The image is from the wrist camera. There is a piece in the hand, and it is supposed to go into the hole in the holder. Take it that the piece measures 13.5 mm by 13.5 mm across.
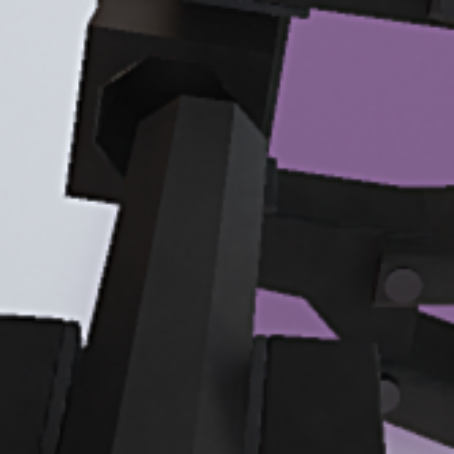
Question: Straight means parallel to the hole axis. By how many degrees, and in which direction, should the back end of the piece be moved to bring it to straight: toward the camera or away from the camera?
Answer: 8°, toward the camera

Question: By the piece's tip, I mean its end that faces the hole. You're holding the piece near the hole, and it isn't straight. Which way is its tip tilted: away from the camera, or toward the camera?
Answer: toward

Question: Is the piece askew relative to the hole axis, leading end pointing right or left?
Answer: Left

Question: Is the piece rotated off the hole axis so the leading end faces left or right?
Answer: Left

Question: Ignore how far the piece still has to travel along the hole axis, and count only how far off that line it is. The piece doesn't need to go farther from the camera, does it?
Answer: Yes, it does.

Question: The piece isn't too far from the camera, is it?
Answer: No, it isn't.

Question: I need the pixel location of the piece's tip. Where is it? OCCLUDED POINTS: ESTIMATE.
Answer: (200, 150)

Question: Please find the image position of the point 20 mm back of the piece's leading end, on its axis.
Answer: (181, 271)

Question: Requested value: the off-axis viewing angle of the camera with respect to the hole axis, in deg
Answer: 24

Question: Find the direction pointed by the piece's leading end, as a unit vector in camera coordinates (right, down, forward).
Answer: [0.01, -0.37, 0.93]

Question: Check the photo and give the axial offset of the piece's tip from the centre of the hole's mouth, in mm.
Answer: 8

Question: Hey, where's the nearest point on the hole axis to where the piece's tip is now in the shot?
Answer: (159, 155)

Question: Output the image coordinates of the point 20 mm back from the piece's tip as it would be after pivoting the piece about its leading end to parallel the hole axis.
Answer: (178, 243)

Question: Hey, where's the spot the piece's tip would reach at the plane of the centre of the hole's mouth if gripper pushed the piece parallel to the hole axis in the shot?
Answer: (207, 122)

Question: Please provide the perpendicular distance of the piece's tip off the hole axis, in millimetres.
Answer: 4
